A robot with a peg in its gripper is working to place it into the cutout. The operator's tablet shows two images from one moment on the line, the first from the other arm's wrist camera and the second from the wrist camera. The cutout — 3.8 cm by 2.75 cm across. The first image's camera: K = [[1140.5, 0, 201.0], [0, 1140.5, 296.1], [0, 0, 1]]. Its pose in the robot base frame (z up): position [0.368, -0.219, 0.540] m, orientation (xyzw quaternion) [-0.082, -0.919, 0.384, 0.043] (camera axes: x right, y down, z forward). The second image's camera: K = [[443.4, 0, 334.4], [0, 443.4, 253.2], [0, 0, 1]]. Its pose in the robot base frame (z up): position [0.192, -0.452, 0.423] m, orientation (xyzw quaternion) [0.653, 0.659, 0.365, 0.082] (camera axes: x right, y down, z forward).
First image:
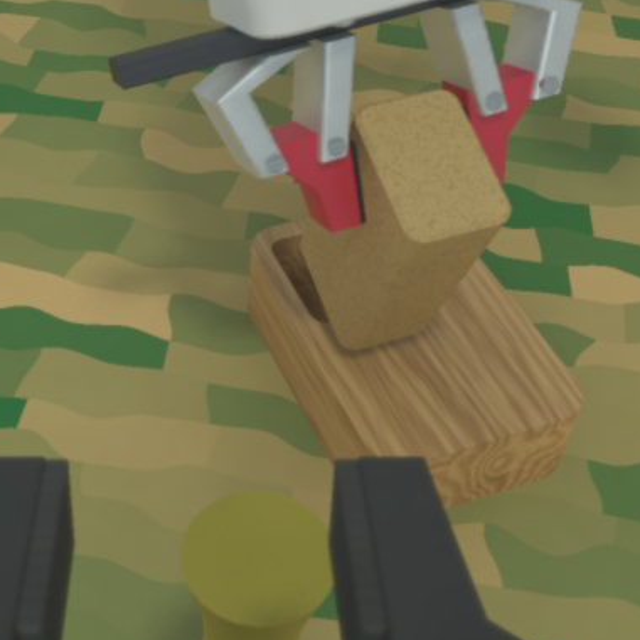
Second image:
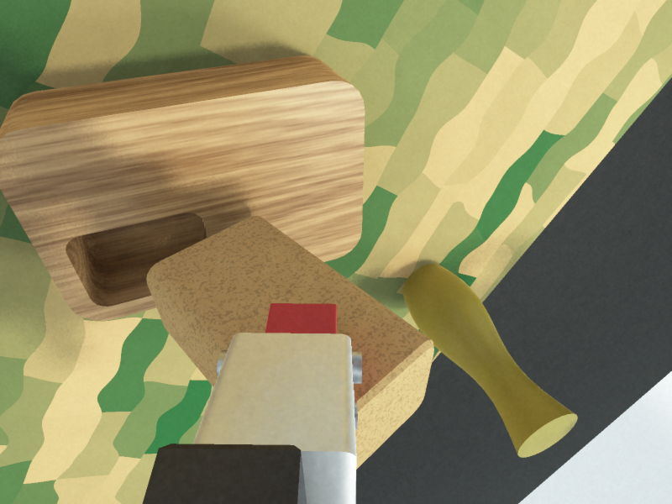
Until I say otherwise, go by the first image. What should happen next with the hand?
Swing the peg's back end 10° to the left and 19° away from the viewer, pivoting on its tip. Move the peg 8.7 mm to the left and 15.9 mm away from the viewer. Then slide it straight in.
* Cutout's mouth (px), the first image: [333, 272]
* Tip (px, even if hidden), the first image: [361, 283]
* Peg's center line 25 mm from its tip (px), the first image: [385, 242]
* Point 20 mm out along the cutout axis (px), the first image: [339, 221]
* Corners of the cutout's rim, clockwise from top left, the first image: [266, 242], [347, 223], [403, 304], [317, 326]
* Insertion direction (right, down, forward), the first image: [-0.02, 0.71, 0.70]
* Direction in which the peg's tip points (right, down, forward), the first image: [-0.12, 0.42, 0.90]
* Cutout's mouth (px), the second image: [147, 261]
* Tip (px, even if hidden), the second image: [214, 272]
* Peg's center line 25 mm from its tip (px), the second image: [264, 318]
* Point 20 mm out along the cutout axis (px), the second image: [151, 305]
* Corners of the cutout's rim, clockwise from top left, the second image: [59, 240], [200, 209], [218, 277], [96, 310]
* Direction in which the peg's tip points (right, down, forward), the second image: [-0.68, -0.47, 0.56]
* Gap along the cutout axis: 12.2 mm
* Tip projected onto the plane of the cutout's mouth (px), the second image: [207, 248]
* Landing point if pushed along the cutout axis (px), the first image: [357, 313]
